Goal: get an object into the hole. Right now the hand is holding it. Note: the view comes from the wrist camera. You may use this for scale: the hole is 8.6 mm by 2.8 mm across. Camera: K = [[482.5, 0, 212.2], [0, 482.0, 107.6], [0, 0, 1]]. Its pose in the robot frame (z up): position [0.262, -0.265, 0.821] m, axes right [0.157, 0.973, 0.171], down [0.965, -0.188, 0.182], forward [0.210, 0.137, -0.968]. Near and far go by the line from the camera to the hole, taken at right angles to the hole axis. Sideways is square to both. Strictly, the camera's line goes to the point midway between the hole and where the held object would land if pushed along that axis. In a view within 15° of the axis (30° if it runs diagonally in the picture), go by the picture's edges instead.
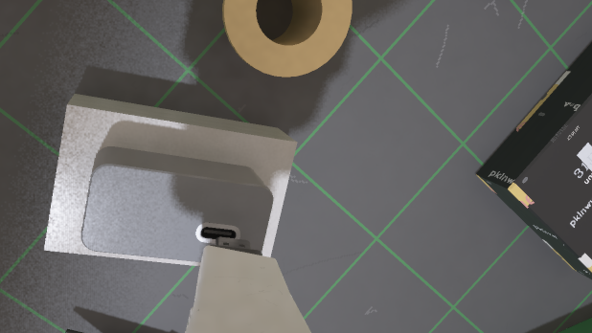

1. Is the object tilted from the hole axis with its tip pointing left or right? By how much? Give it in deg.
Right, 10 degrees

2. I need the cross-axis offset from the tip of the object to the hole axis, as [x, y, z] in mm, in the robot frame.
[-2.1, -2.7, 0.0]

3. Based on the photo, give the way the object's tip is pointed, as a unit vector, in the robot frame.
[0.01, 0.18, -0.98]

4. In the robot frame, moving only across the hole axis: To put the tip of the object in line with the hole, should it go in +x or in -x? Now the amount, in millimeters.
-x, 2.1 mm

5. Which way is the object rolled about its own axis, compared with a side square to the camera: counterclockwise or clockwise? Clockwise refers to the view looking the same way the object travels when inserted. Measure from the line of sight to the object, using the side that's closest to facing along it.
Clockwise

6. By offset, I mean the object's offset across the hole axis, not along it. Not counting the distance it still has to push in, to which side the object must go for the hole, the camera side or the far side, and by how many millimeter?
To the camera side, 2.6 mm.

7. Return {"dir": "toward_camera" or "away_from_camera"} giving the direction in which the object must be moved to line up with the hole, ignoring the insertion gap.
{"dir": "toward_camera"}

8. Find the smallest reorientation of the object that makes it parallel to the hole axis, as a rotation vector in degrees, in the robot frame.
[-10, 1, 0]

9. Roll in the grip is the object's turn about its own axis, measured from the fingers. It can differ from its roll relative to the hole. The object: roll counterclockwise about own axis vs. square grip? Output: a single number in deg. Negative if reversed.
5
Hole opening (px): (218, 233)
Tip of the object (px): (232, 242)
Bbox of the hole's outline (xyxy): [200, 226, 236, 240]
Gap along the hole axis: 1.9 mm
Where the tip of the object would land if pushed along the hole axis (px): (231, 239)
